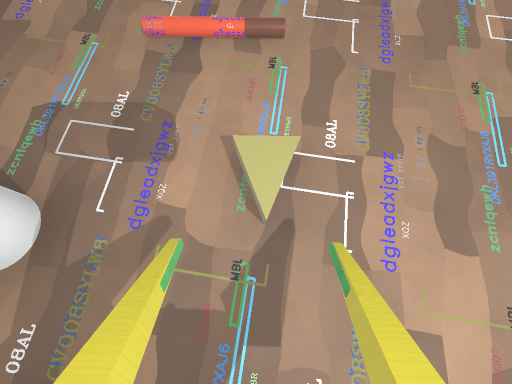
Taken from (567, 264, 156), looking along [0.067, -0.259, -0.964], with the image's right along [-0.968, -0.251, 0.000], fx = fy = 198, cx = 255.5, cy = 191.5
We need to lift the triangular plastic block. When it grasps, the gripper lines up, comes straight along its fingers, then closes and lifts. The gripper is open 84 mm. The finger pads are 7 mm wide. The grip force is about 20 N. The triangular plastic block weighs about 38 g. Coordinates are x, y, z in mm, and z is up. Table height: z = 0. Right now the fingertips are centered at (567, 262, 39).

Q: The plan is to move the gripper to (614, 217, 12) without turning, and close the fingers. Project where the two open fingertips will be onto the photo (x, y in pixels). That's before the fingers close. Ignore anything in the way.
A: (159, 169) and (266, 172)

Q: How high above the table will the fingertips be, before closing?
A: 12 mm

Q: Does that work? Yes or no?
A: No

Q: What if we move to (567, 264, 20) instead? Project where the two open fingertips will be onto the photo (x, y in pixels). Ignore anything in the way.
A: (192, 245) and (318, 248)
